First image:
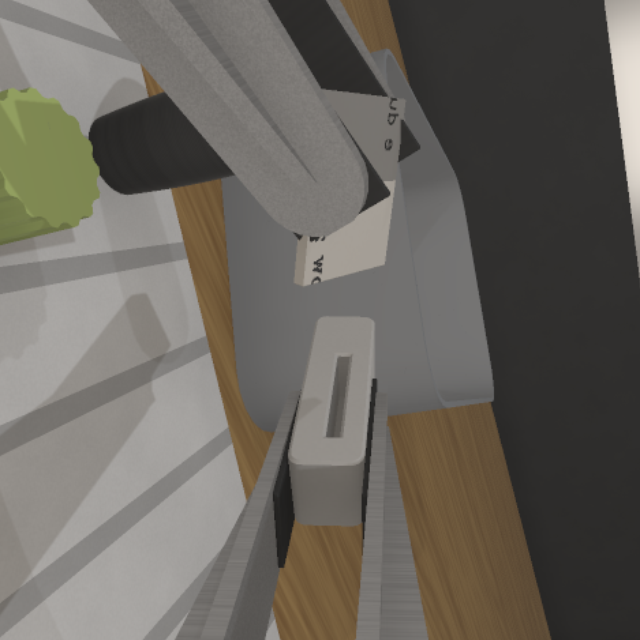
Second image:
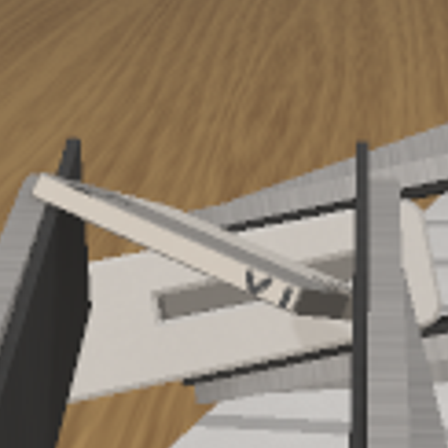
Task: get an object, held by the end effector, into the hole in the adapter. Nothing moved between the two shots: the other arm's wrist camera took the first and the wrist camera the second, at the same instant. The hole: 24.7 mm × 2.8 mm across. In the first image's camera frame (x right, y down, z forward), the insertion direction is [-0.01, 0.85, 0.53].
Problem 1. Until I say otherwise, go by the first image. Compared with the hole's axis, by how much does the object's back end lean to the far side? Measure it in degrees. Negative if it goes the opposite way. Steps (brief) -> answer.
If it were straight, the object would be seen about 58° from end-on
It's seen about 73° from end-on
Its back end leans 73 - 58 = 15° to the far side, so its leading end points to the near side
Answer: 15
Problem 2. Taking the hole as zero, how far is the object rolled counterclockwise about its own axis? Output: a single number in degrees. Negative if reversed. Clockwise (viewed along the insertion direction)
-34
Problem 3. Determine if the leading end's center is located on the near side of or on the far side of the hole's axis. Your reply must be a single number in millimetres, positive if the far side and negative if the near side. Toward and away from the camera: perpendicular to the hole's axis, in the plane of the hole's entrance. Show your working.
Leading end at (342, 273), hole at (338, 391)
Gap along the axis ≈ 30.2 mm
Pushed straight in, it lands at (347, 396)
Its miss has a component of 5.0 px to the near side
Scale that way ≈ 3.28 px/mm
Offset = 5.0 / 3.28 = 1.5 mm
Answer: -1.5
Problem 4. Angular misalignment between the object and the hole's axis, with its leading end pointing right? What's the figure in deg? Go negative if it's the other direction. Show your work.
Leading end at (342, 273)
30 mm back along its center line: (361, 106)
If it were straight, that would be at (337, 112)
The difference has a component of 25.5 px right
At about 6.11 px/mm, that's 25.5 / 6.11 = 4.2 mm
Its back end leans asin(4.2 / 30) = 8° that way, so its leading end points left
Answer: -8
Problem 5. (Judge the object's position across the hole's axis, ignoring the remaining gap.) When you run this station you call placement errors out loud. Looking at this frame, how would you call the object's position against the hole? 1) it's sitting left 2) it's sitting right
2
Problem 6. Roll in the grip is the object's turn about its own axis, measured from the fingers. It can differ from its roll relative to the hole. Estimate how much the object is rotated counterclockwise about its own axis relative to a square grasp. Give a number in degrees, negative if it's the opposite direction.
-22
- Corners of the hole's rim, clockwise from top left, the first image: (337, 354), (349, 354), (339, 435), (325, 435)
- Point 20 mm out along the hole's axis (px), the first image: (335, 314)
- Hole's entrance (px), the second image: (266, 286)
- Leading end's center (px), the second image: (276, 265)
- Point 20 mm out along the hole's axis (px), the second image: (266, 287)
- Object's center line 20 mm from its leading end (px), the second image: (210, 251)
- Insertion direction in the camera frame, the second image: [-0.07, 0.24, 0.97]
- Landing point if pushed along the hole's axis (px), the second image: (275, 266)
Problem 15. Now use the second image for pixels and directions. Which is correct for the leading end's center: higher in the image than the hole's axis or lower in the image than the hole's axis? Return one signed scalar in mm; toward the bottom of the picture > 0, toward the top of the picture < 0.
-2.2
